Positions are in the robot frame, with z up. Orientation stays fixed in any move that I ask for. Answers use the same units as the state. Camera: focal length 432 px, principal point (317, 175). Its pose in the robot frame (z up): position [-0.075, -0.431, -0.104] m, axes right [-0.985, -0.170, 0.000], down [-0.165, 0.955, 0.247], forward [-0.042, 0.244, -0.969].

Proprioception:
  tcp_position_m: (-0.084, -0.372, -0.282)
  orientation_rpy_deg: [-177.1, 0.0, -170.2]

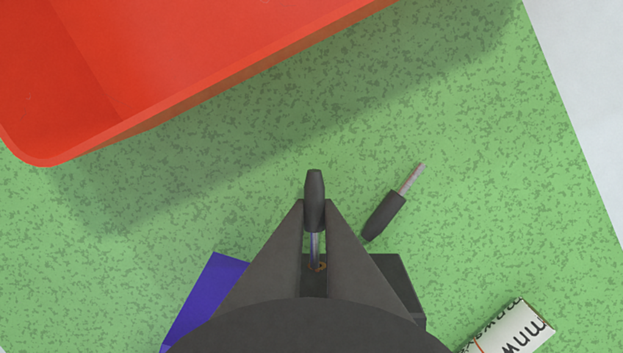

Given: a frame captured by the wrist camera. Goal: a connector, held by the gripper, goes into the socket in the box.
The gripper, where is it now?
(-0.084, -0.372, -0.282)
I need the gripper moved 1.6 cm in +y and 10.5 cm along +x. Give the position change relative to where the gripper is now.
(0.105, 0.016, 0.000)
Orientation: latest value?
[-177.1, 0.0, -170.2]
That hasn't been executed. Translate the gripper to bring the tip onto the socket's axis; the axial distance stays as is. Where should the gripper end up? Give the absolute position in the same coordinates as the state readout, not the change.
(-0.085, -0.372, -0.287)
